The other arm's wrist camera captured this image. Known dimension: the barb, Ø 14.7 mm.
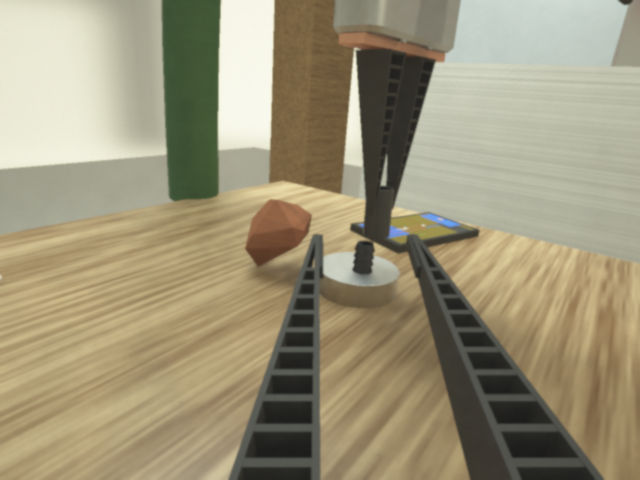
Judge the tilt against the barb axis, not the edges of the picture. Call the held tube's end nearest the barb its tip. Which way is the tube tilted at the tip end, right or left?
Right
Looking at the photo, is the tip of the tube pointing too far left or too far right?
It's pointing too far right.
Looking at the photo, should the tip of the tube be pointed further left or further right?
It should be pointed further left.
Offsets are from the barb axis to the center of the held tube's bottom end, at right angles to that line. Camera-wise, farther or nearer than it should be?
Farther
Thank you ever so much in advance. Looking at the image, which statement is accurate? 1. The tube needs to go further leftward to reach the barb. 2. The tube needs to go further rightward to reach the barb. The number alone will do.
1
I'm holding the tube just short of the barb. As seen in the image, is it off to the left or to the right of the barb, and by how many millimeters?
To the right, 7 mm
